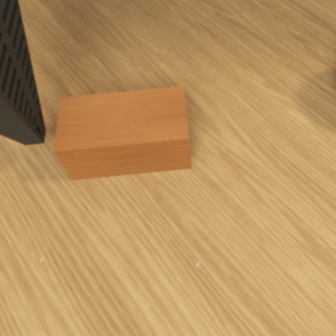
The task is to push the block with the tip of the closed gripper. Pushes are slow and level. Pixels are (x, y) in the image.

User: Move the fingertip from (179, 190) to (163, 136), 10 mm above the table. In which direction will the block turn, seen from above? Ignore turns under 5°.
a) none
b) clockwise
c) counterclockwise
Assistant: c
